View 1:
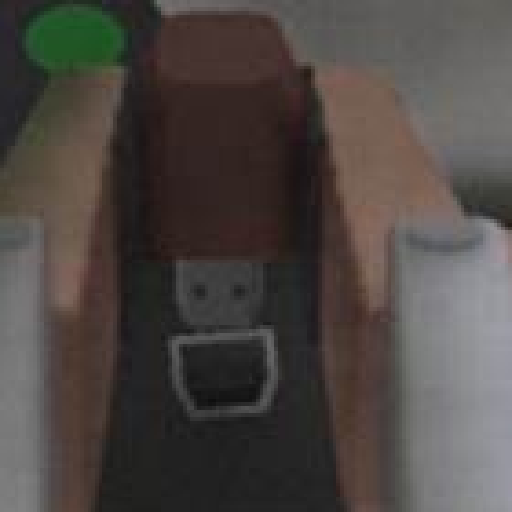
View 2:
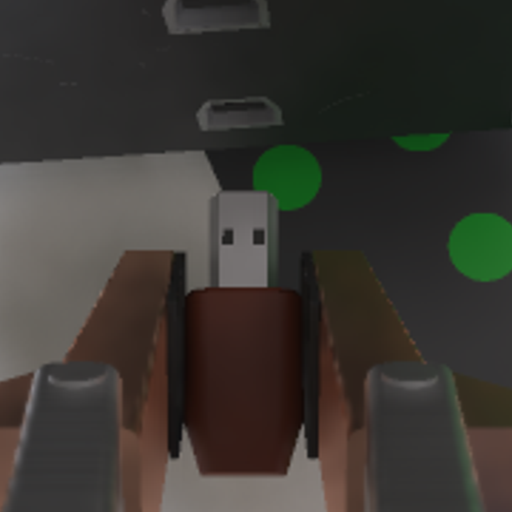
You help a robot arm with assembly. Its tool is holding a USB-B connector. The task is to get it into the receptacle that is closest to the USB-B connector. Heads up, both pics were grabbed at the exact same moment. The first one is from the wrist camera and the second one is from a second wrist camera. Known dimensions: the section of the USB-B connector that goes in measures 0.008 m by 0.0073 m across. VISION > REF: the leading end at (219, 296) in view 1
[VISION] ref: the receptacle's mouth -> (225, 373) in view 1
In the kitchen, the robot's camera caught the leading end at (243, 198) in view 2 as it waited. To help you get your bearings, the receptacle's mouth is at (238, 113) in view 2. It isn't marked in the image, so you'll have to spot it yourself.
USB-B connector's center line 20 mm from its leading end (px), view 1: (219, 152)
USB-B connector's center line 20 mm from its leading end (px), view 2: (243, 365)
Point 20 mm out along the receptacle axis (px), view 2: (246, 275)
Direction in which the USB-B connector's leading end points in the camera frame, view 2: [0.00, -0.97, 0.24]
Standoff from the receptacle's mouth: 10.2 mm
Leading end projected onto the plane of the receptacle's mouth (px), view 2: (239, 118)
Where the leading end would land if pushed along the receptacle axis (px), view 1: (224, 359)
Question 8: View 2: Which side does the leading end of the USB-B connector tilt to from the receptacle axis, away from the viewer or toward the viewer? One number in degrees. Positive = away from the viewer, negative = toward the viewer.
0
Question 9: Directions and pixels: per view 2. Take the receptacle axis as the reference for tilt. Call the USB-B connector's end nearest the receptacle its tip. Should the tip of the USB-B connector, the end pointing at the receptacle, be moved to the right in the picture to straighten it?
No
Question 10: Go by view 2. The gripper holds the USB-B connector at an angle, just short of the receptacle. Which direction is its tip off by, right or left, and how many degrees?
Right, 3 degrees
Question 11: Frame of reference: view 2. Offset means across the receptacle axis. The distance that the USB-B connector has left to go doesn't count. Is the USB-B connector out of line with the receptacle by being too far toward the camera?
No
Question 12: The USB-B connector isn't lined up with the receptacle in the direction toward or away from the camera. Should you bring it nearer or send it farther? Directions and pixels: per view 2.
Nearer
